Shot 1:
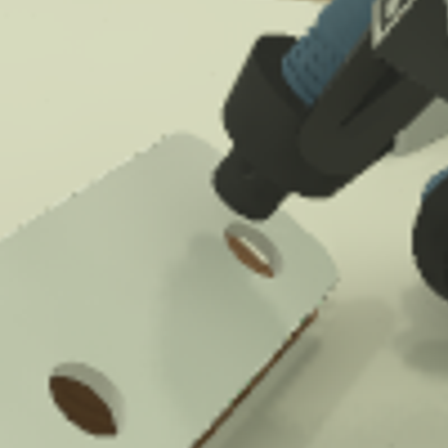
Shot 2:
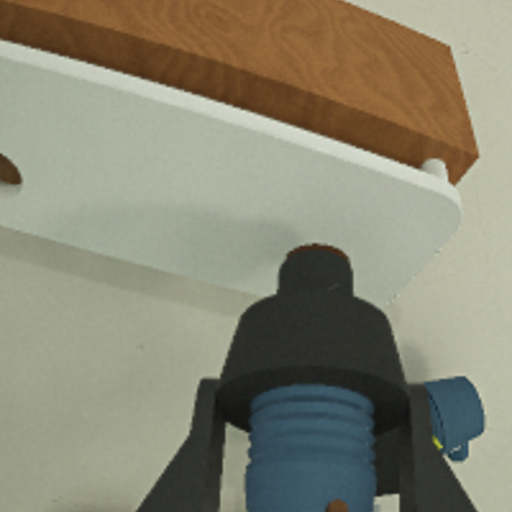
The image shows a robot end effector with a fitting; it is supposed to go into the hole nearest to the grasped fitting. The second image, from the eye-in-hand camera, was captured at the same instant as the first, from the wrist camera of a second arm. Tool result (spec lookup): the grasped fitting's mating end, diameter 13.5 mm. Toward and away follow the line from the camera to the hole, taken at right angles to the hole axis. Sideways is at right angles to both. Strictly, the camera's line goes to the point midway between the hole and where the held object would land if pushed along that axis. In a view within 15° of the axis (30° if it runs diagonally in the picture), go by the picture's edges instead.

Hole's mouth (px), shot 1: (254, 249)
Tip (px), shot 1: (240, 195)
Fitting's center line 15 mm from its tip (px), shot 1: (287, 139)
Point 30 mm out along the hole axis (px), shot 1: (349, 138)
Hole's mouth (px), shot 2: (316, 265)
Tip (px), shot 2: (315, 272)
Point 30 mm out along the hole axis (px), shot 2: (313, 403)
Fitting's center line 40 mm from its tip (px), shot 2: (310, 492)
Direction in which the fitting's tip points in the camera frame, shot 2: [0.02, -0.78, 0.63]
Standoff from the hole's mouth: 8.3 mm
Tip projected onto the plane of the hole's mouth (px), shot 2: (316, 236)
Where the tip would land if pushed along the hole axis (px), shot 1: (215, 225)
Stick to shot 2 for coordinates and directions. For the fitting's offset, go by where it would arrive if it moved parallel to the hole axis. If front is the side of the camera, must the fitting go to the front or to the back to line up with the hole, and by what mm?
To the back, 8.9 mm.
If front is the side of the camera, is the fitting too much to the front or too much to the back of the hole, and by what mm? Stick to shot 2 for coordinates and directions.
Too much to the front, 8.9 mm.
